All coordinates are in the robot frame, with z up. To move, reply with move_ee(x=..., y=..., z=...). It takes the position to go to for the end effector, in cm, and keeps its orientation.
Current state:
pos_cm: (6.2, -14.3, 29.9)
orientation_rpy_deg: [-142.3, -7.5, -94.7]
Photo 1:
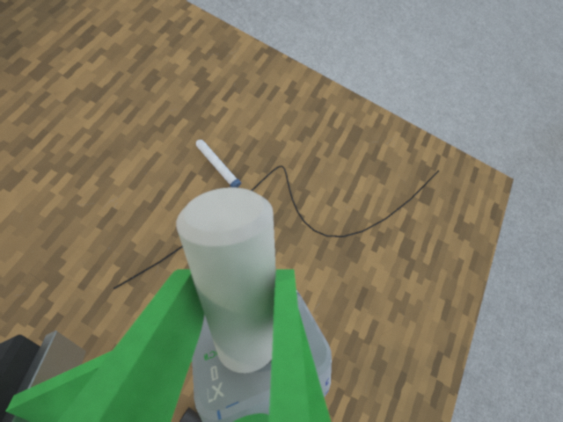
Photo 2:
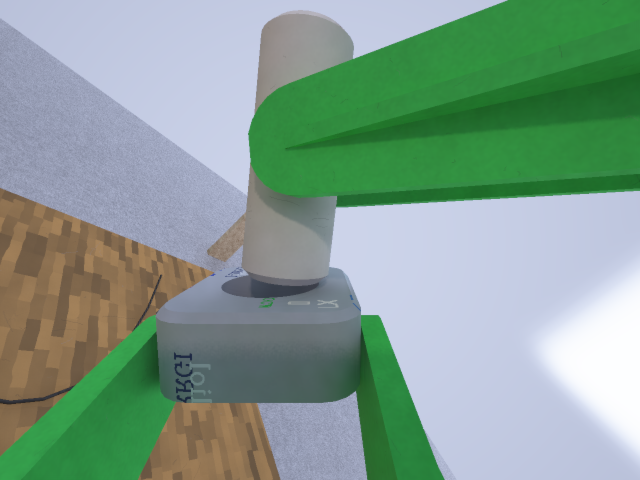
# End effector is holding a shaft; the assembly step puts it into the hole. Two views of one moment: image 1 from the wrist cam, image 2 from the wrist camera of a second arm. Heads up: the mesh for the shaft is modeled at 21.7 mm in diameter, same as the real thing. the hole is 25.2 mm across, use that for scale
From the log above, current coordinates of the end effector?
(6.2, -14.3, 29.9)

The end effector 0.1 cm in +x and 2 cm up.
move_ee(x=6.3, y=-14.3, z=31.9)
